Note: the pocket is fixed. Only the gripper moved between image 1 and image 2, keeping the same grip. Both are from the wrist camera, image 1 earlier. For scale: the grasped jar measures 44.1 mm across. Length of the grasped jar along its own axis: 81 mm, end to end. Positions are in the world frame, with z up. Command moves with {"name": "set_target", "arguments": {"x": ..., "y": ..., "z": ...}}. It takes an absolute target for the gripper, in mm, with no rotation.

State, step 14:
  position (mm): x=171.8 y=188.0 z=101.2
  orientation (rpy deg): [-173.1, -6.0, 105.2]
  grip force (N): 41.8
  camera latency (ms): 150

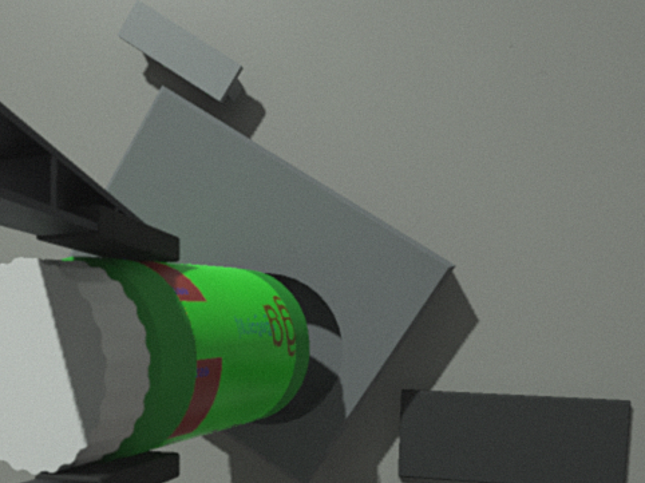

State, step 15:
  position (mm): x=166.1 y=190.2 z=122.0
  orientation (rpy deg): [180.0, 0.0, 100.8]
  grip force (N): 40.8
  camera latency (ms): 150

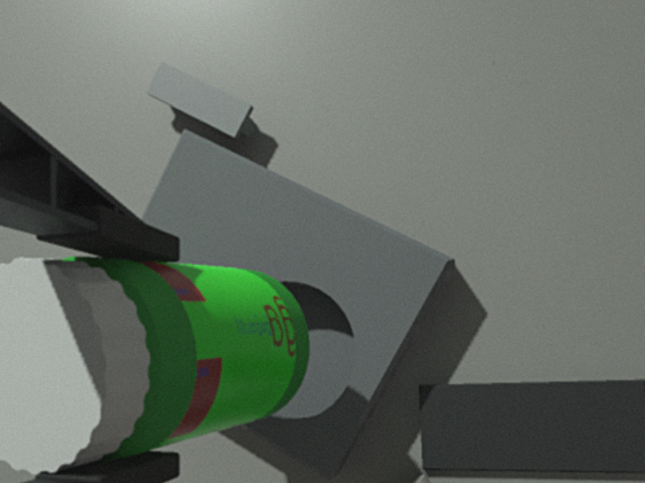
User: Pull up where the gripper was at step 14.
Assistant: x=171.8 y=188.0 z=101.2
